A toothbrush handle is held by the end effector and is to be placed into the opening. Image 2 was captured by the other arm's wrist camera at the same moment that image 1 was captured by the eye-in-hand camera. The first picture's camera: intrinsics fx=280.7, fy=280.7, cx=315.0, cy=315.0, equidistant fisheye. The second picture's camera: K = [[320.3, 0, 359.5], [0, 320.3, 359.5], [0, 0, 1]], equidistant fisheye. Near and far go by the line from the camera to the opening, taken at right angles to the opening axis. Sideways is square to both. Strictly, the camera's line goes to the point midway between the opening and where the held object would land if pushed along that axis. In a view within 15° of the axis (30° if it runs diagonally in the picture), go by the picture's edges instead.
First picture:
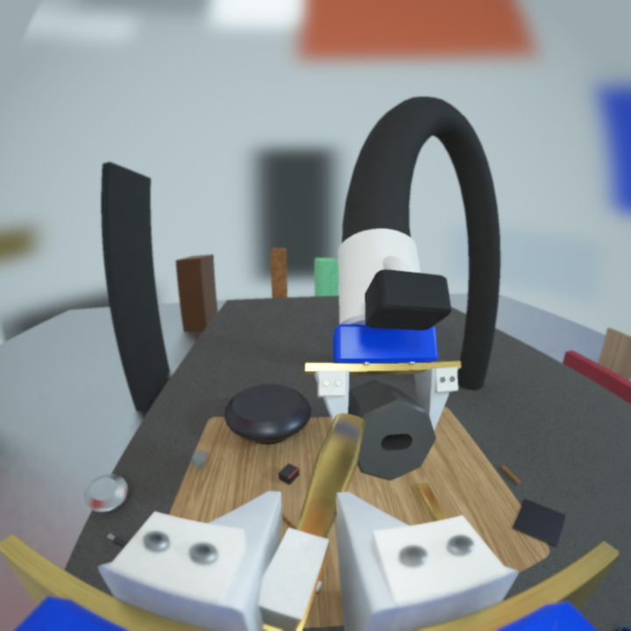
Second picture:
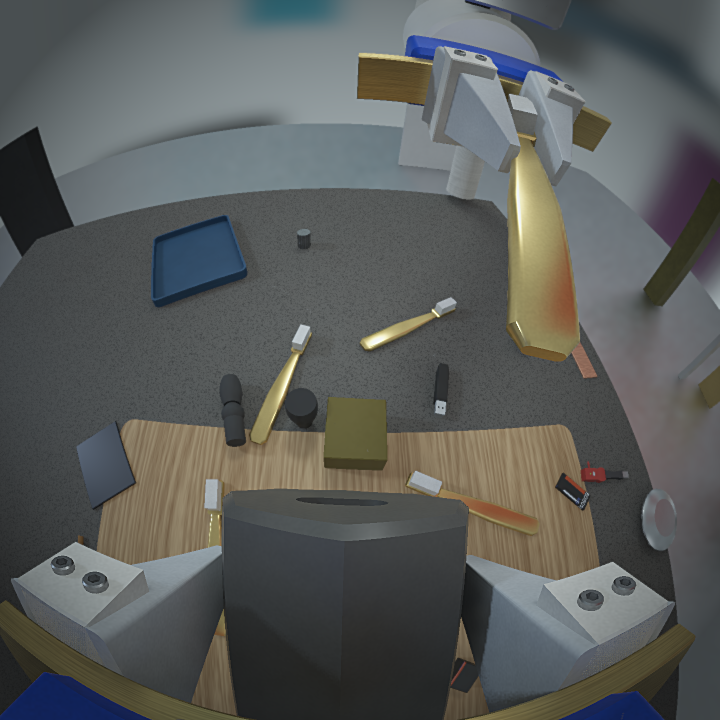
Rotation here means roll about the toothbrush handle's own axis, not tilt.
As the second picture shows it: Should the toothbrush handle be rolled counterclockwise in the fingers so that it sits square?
No
